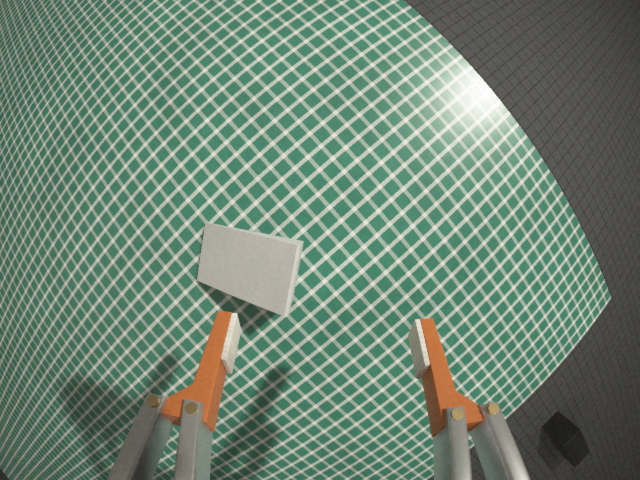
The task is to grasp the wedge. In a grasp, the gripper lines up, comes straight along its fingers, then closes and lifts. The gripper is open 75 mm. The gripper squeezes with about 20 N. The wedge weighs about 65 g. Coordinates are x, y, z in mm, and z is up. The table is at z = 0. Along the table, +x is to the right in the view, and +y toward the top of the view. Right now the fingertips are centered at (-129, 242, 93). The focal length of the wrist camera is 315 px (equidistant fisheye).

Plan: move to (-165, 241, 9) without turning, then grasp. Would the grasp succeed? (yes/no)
no
